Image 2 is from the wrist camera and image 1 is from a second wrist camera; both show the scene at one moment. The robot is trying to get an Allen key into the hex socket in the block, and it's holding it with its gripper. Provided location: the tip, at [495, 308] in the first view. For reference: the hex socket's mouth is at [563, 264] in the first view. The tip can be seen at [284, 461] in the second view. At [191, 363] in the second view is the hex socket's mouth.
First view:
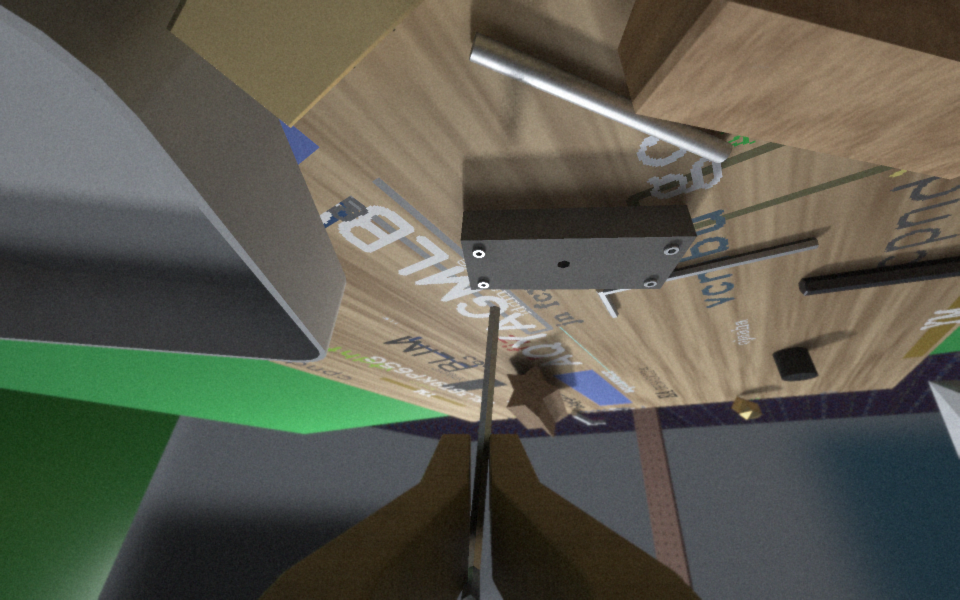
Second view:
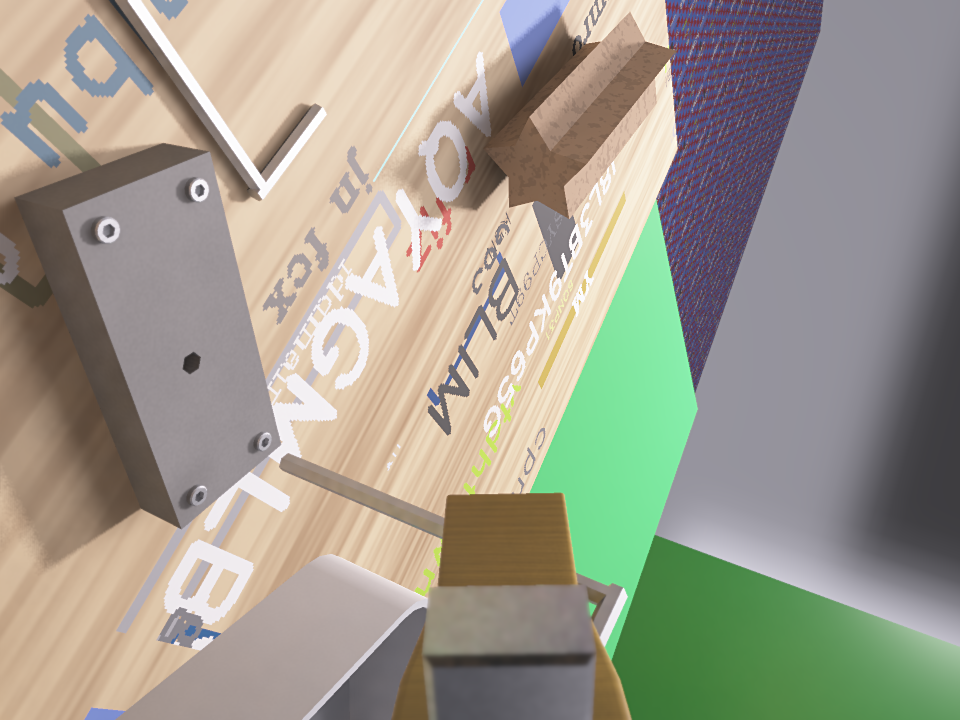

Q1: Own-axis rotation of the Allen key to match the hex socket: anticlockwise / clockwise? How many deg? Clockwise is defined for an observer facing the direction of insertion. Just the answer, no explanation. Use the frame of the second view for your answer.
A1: Anticlockwise, 5 degrees

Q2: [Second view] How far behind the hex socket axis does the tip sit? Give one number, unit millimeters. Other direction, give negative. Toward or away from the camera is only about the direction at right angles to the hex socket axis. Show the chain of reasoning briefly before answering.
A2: The second view: tip at [284, 461], hex socket at [191, 363]
The first view: tip at [495, 308], hex socket at [563, 264]
Let g be the gap along the axis, d the offset away from the second view's camera, and s the offset downward in the second view
s ≈ 11.7 mm
In the second view it looks 25.0 mm out along the axis: 0.7 g + 0.71 d - 0.04 s = 25.0
In the first view it looks -24.1 mm across the axis (right is positive): -0.86 d - 0.5 s = -24.1
Solving: g = 14.9 mm, d = 21.2 mm
=> +21.2

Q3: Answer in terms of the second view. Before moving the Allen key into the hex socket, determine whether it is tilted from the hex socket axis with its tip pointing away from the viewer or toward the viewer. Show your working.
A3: If it were straight, the Allen key would be seen about 53° from end-on
It's seen about 57° from end-on
Its back end leans 57 - 53 = 4° away from the viewer, so its tip points toward the viewer
=> Toward
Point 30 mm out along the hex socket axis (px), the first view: [570, 345]
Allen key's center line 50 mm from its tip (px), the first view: [481, 468]
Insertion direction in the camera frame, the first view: [0.05, -0.87, 0.49]
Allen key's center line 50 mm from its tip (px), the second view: [492, 549]
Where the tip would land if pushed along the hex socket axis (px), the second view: [234, 440]
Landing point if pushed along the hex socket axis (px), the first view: [496, 272]

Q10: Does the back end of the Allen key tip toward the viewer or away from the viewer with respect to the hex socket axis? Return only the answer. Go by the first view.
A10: Away

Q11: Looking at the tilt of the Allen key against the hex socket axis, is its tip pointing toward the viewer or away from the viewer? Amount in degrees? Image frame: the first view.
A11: Toward, 2 degrees
